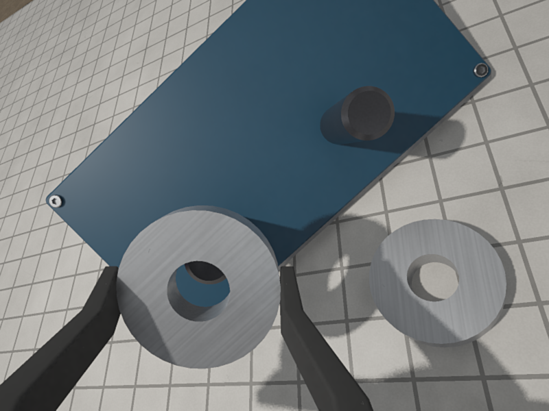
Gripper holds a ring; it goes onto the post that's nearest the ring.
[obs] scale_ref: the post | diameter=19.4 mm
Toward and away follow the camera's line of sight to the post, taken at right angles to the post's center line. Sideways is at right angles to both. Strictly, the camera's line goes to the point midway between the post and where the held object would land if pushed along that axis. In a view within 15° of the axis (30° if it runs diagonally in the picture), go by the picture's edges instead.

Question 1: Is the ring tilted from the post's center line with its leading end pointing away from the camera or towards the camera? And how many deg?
0 degrees

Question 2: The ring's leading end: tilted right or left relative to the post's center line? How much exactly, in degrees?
0 degrees

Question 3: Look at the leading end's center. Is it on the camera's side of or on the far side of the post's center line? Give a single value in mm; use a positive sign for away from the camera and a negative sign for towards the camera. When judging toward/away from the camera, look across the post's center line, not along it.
3.5

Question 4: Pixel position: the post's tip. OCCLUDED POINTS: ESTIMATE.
(208, 261)

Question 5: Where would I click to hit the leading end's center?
(204, 279)

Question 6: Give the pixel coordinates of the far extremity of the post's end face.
(199, 278)

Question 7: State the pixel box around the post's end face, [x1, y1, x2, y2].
[188, 240, 229, 280]

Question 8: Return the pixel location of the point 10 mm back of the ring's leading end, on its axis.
(199, 289)

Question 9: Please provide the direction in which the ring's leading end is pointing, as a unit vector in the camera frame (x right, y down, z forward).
[0.00, -0.11, 0.99]

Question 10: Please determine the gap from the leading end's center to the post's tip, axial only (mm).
9.4 mm

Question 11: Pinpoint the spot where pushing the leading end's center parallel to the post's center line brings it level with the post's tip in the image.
(208, 271)
